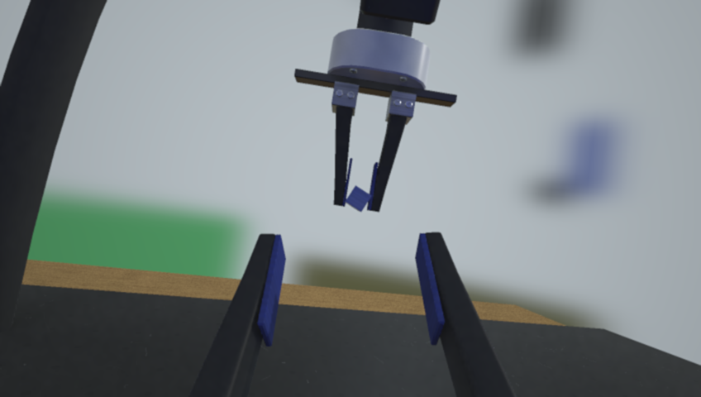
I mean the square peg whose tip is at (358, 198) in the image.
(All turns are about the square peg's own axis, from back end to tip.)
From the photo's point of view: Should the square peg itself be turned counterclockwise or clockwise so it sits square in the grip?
counterclockwise

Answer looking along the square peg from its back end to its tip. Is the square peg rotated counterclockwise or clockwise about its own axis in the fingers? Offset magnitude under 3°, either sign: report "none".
counterclockwise

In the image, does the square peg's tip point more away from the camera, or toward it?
toward

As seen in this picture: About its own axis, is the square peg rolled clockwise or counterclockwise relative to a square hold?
clockwise

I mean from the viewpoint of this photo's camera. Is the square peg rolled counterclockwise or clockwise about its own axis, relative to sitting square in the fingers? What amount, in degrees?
clockwise, 24°
